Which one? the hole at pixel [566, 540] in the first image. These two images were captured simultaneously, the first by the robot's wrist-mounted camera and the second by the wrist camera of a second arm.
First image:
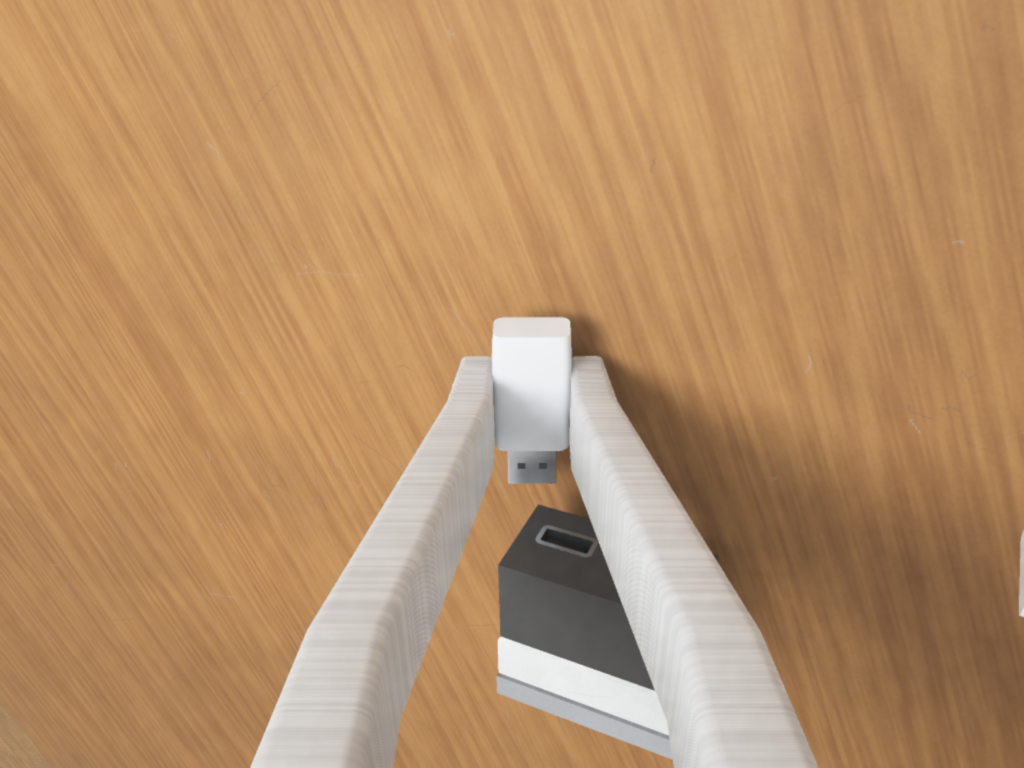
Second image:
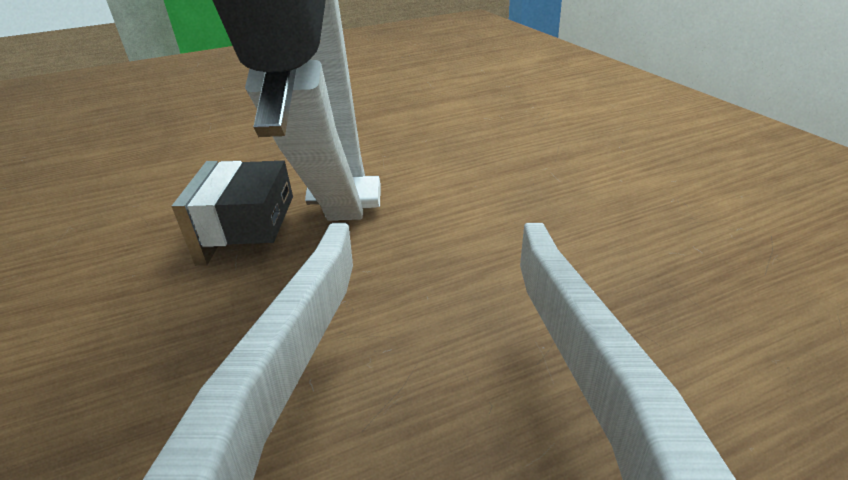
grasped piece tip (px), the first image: (532, 478)
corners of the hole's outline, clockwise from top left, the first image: (547, 528), (593, 541), (587, 554), (539, 540)
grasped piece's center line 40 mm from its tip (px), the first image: (531, 339)
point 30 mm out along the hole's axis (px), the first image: (569, 440)
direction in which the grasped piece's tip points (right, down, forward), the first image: [0.02, 0.85, 0.53]
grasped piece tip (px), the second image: (306, 194)
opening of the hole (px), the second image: (285, 192)
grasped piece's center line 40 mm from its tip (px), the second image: (374, 192)
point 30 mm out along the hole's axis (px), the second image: (338, 190)
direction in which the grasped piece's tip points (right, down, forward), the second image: [-1.00, 0.04, 0.04]
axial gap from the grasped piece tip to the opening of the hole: 7.9 mm
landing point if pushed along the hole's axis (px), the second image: (293, 195)
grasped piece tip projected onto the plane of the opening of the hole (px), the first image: (532, 502)

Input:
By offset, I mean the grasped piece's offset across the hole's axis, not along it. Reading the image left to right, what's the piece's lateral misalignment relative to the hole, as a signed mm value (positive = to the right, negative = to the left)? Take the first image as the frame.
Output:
-8.7 mm

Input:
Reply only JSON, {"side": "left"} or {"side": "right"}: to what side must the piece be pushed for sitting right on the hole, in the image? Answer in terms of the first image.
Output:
{"side": "right"}

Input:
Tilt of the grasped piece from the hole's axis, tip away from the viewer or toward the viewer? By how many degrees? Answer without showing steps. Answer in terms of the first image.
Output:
0.0°

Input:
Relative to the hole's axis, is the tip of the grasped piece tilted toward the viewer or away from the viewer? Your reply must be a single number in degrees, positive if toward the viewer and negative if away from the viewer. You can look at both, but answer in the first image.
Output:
0.0

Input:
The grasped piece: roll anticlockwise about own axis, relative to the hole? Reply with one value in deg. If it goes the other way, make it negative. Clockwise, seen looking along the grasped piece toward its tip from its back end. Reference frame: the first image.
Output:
23.6

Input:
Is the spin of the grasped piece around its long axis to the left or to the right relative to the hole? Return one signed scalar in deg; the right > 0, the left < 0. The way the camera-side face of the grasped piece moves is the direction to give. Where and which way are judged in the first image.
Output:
23.6

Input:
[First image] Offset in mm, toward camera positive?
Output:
-13.9 mm

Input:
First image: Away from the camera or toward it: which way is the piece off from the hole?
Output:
away
